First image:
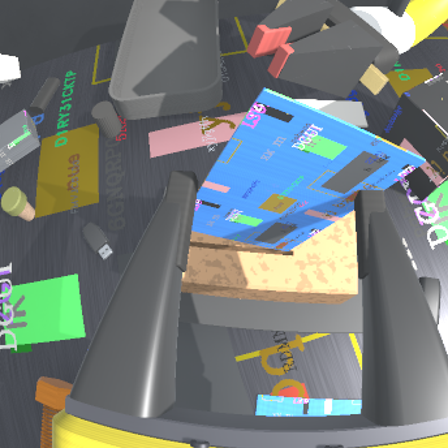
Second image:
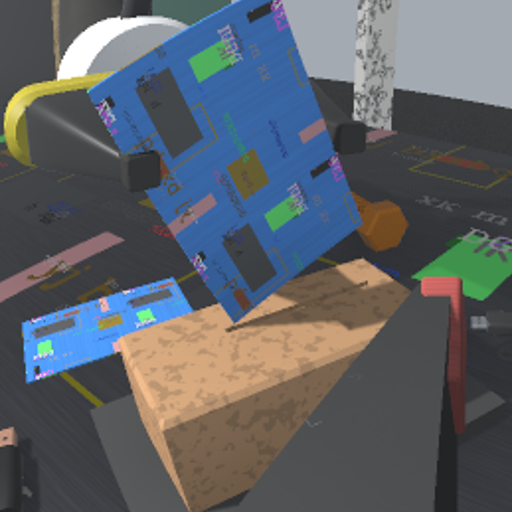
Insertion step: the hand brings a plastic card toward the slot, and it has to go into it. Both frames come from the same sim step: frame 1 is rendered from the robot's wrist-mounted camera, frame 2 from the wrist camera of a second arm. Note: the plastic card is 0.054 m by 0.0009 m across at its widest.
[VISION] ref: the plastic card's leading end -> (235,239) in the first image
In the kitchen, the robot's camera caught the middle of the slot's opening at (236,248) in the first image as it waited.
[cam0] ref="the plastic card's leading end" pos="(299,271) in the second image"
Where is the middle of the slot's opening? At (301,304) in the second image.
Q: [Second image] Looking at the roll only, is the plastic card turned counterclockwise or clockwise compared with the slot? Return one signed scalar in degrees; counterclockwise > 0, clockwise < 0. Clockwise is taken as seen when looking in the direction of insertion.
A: 1.3

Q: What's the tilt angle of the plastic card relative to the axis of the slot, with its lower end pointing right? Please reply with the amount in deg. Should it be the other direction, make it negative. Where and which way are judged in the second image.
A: 19.1

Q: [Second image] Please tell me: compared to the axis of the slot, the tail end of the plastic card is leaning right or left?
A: Left

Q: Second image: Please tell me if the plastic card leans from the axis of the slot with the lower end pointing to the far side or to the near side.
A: Far side

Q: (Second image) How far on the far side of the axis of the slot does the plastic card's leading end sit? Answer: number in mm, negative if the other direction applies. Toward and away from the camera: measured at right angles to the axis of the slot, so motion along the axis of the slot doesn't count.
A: -0.1
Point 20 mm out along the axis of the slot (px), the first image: (234,234)
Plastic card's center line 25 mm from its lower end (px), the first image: (258,219)
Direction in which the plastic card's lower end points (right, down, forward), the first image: [-0.49, 0.46, 0.74]
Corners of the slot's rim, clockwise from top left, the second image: (224,329), (367,280), (371,283), (227,333)
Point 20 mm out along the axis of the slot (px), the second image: (298,250)
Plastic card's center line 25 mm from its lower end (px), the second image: (269,214)
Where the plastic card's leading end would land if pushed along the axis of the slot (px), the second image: (301,305)
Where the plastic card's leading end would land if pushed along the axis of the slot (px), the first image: (236,248)
